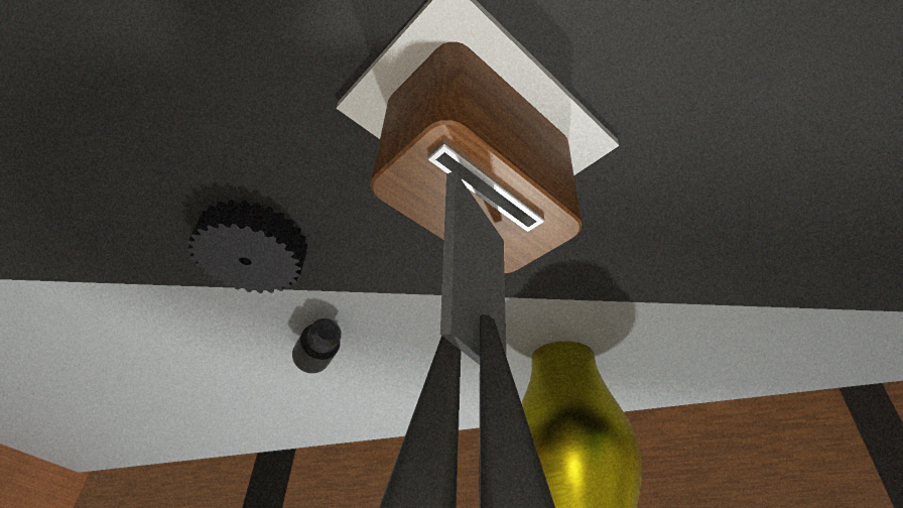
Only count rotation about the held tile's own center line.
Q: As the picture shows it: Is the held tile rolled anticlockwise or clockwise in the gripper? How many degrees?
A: 24 deg anticlockwise
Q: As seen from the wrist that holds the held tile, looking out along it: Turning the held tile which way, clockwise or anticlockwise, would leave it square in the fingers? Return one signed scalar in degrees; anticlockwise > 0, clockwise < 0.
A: -24
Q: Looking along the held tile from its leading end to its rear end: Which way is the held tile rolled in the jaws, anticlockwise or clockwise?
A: Clockwise
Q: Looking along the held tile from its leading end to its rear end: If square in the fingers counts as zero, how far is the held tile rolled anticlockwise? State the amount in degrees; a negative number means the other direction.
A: -24
